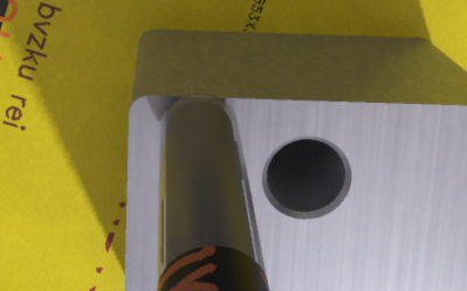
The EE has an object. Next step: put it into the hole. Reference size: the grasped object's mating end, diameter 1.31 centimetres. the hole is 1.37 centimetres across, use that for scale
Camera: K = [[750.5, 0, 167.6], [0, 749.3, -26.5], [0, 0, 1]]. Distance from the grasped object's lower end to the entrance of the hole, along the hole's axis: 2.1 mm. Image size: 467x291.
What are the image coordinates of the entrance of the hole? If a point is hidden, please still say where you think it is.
(306, 178)

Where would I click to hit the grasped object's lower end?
(198, 126)

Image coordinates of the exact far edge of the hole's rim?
(315, 213)

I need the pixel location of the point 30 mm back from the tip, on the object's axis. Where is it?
(208, 240)

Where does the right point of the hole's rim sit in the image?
(345, 168)

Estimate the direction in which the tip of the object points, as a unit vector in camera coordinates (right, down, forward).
[0.00, -0.30, 0.95]

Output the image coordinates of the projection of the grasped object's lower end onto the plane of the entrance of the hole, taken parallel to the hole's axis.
(198, 121)

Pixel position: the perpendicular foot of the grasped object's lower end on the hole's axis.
(309, 183)

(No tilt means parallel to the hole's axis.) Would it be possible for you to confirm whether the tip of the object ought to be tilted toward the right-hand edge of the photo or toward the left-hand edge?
It ought to be tilted toward the left-hand edge.

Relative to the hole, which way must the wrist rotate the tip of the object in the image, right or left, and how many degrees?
Left, 2 degrees

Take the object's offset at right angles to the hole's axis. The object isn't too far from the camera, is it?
No, it isn't.

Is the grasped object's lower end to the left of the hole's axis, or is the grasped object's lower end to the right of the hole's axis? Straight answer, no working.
Left

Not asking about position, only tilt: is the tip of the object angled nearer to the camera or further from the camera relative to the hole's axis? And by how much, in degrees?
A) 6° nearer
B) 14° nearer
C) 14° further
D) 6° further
A

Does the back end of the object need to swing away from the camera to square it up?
No

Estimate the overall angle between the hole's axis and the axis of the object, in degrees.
6°
